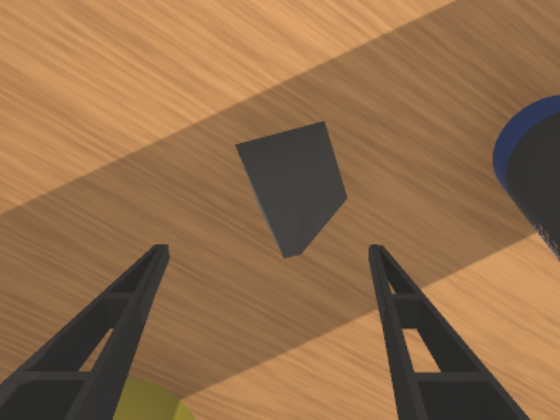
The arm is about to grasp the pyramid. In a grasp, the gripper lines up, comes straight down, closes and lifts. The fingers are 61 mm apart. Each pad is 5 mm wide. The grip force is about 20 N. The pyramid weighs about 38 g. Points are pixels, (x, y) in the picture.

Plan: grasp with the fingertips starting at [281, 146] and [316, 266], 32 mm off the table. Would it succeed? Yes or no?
Yes
